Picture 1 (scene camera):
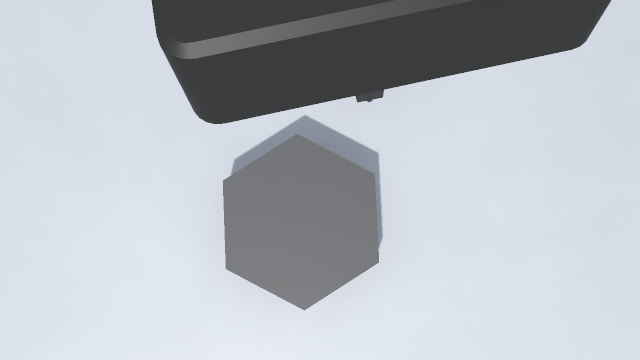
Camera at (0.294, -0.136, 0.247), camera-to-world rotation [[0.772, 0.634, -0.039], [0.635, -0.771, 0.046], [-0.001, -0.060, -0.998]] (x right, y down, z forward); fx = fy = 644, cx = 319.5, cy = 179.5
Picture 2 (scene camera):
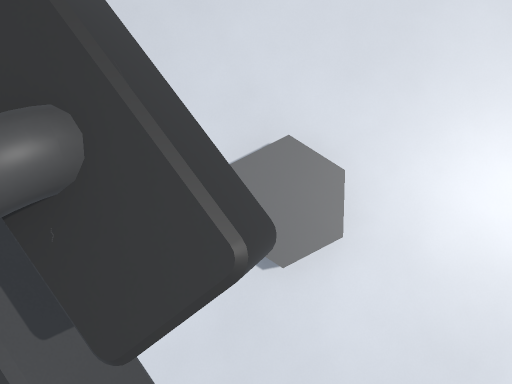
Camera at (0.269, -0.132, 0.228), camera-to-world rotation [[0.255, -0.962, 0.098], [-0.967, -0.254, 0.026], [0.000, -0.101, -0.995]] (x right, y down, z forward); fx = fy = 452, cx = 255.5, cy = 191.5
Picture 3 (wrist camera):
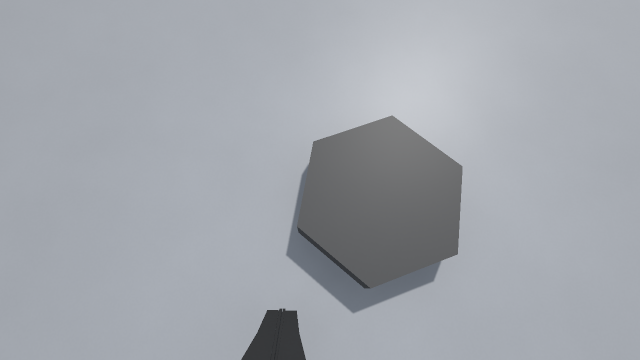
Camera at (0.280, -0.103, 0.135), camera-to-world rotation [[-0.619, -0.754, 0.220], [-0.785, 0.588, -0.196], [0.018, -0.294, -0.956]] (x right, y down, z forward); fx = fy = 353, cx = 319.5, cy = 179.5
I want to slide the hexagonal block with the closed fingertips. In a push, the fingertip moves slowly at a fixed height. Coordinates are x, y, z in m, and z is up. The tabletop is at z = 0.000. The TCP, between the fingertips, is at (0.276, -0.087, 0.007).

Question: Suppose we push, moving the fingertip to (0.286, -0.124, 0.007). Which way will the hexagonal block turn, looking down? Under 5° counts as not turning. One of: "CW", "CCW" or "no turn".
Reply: no turn
